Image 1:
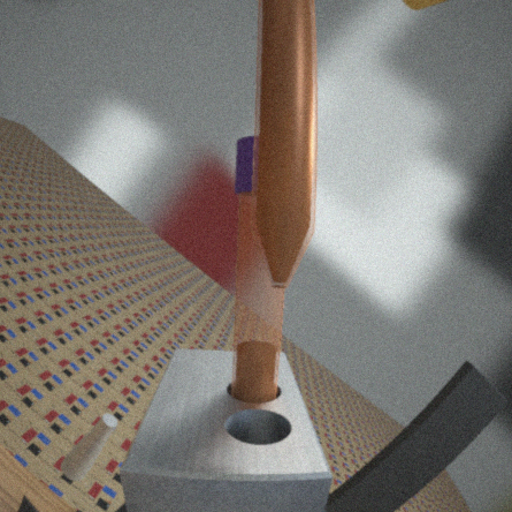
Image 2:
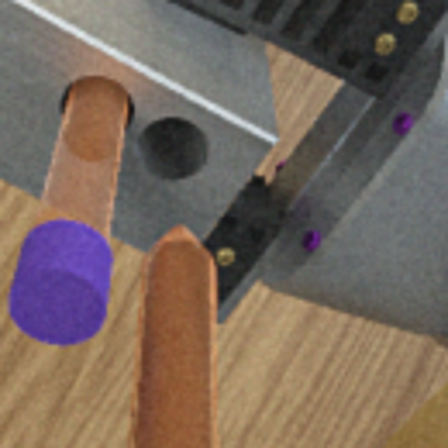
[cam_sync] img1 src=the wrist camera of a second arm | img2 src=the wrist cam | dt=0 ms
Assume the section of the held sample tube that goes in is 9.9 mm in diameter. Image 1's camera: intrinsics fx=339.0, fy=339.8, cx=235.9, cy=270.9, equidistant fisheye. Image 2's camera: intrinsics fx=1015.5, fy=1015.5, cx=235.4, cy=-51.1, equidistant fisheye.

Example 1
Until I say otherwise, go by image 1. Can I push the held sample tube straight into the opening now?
No. Shift the held sample tube 1.8 mm left. Then push it straight in.
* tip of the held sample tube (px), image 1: (279, 286)
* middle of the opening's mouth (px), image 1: (258, 425)
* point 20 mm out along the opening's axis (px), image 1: (266, 321)
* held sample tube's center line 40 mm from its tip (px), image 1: (286, 47)
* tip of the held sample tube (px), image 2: (179, 232)
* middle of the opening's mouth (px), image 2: (172, 149)
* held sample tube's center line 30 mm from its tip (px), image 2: (175, 371)
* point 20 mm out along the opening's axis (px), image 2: (169, 215)
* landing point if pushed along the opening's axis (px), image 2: (183, 144)
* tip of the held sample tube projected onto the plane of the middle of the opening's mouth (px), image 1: (268, 428)
